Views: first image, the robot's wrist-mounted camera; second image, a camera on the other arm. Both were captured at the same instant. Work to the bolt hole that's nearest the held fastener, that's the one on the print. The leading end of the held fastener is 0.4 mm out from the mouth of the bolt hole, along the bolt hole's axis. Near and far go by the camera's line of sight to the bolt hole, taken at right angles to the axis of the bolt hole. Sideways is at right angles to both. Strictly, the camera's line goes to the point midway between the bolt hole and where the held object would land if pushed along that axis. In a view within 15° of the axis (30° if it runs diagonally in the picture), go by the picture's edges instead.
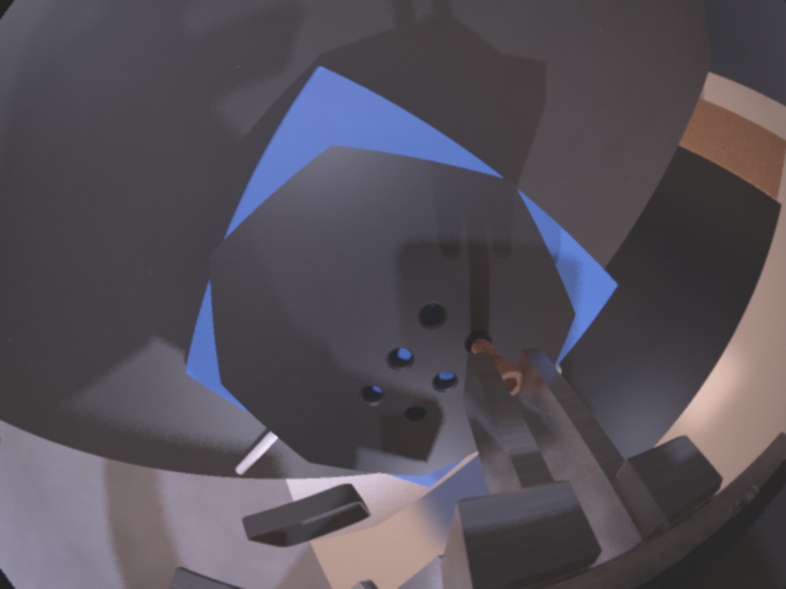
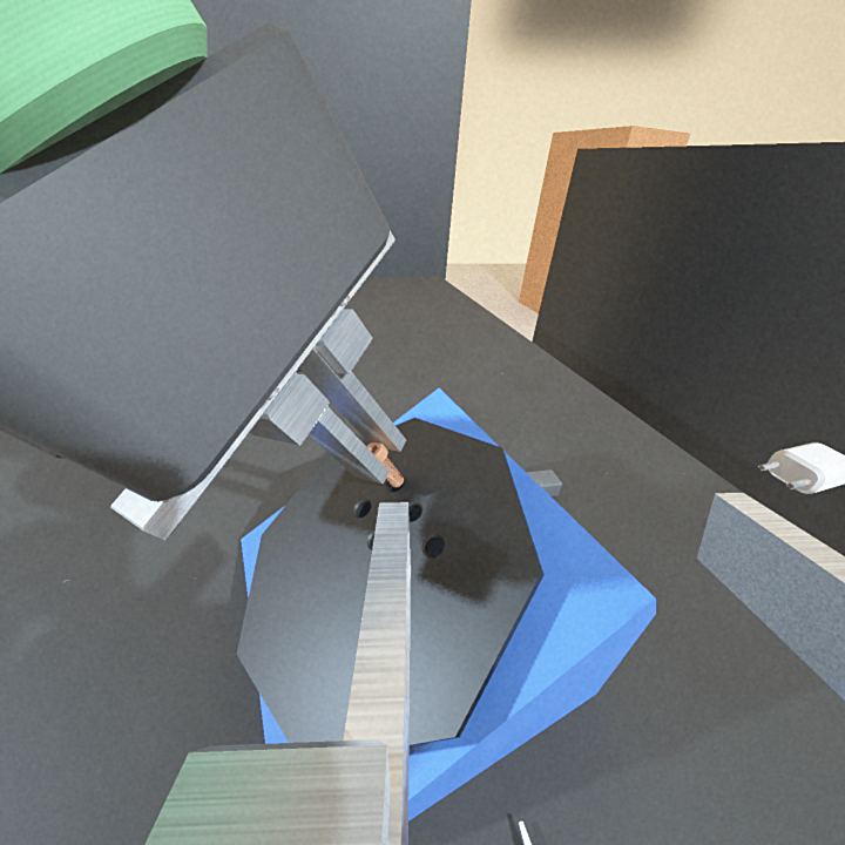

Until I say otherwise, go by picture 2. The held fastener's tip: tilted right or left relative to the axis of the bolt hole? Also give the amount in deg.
Left, 4°
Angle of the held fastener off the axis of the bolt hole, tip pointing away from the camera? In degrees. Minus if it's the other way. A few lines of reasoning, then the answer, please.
If it were straight, the held fastener would be seen about 42° from end-on
It's seen about 47° from end-on
Its back end leans 47 - 42 = 5° away from the camera, so its tip points towards the camera
=> -5
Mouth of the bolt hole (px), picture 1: (478, 342)
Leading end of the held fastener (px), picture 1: (480, 346)
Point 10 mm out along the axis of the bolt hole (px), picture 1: (487, 359)
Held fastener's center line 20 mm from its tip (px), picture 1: (506, 381)
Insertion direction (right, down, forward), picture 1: [-0.02, -0.34, 0.94]
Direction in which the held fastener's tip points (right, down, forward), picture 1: [-0.11, -0.30, 0.95]
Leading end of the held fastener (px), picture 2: (397, 481)
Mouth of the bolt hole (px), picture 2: (395, 483)
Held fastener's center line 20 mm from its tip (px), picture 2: (374, 452)
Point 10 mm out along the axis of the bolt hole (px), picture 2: (383, 471)
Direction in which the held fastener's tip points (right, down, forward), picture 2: [0.42, 0.67, 0.61]
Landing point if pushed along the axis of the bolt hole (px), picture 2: (398, 482)
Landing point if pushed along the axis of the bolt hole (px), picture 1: (479, 345)
